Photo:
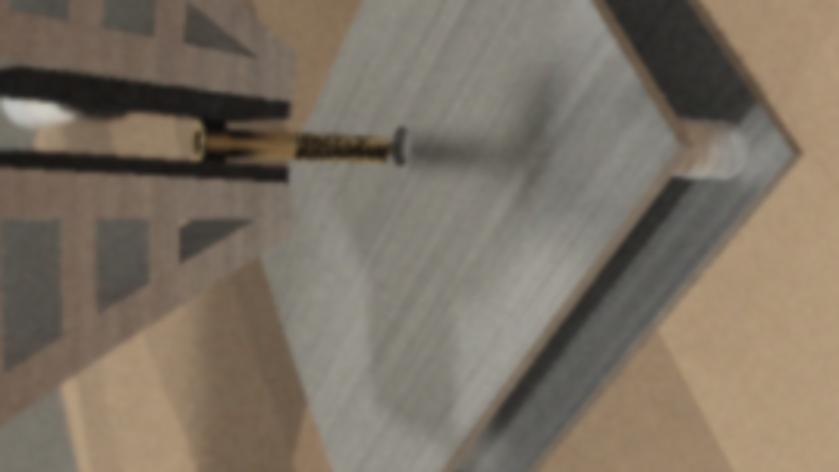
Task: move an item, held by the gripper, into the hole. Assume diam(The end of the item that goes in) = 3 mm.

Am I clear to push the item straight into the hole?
Yes. It's lined up and straight, so push it straight in.
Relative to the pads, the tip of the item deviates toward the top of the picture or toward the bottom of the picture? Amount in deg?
0°
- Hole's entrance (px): [400, 146]
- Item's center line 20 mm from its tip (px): [206, 142]
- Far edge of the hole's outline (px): [391, 145]
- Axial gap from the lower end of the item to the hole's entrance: 1.8 mm
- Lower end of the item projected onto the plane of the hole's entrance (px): [400, 150]
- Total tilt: 0°
